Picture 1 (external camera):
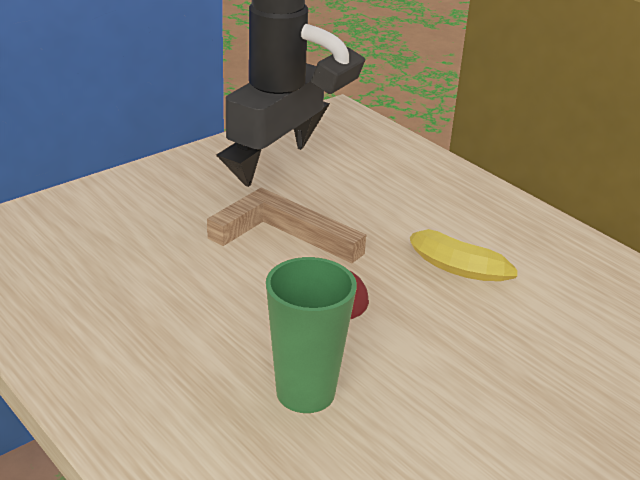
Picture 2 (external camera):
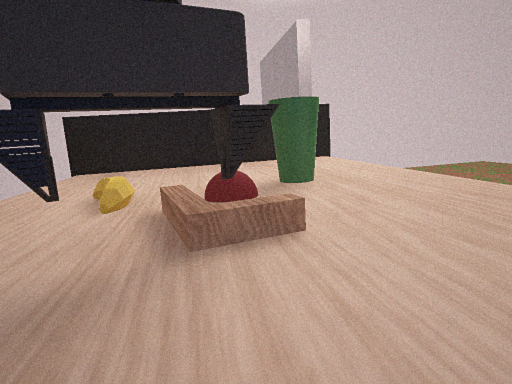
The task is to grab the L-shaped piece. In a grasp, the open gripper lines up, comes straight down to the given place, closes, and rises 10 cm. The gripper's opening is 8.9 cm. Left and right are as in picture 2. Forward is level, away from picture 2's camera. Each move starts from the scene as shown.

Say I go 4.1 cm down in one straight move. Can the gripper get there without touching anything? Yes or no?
No

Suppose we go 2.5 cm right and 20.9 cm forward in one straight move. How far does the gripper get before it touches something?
About 20.2 cm

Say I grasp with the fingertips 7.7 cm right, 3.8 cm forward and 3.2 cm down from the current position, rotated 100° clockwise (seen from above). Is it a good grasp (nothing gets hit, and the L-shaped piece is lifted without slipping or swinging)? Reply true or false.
true

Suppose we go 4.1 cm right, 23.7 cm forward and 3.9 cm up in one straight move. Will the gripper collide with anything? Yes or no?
Yes

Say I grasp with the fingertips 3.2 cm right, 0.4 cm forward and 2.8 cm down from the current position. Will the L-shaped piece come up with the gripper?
No

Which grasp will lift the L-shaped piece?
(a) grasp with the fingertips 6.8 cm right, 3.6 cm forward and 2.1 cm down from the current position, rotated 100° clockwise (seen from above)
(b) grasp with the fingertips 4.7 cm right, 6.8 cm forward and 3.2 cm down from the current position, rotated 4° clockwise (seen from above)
(a)
